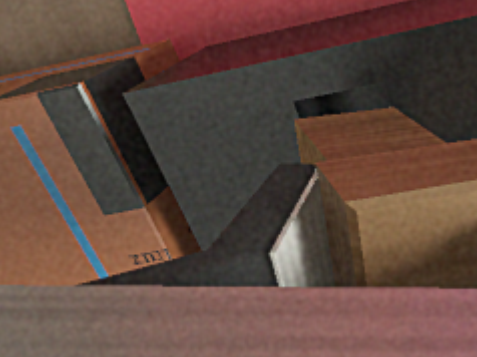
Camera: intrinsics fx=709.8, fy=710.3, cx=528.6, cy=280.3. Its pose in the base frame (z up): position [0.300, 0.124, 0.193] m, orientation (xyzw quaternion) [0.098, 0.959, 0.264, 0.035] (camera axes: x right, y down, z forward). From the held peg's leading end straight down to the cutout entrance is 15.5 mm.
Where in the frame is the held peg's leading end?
(351, 161)
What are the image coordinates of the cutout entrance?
(354, 137)
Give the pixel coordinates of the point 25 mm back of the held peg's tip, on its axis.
(386, 198)
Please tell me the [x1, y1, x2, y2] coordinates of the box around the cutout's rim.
[292, 81, 412, 188]
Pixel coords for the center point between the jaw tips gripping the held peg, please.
(445, 234)
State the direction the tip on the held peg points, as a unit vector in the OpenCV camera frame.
[-0.44, -0.39, 0.81]
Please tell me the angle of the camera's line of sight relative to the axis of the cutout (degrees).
24
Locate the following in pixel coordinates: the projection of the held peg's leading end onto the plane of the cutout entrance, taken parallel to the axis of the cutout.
(368, 135)
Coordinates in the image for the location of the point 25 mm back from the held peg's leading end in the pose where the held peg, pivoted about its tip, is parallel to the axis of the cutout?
(317, 216)
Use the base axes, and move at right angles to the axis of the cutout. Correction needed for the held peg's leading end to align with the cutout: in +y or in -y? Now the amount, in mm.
0.3 mm -y
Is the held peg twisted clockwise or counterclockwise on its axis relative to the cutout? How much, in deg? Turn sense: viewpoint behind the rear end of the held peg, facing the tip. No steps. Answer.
12° clockwise
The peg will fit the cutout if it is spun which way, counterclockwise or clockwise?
counterclockwise
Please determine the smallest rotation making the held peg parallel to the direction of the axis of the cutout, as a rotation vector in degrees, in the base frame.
[1, 27, 0]
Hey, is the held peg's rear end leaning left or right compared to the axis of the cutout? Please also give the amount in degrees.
27° right
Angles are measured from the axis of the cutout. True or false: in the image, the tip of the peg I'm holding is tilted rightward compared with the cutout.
False
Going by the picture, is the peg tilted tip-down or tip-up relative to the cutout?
tip-down
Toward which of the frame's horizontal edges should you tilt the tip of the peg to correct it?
Toward the top edge
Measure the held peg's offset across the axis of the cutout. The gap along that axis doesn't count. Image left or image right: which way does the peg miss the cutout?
Image right
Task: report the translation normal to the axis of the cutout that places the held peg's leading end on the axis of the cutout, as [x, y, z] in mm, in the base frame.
[3.1, -0.3, 0.0]
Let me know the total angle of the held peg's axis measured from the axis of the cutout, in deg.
27
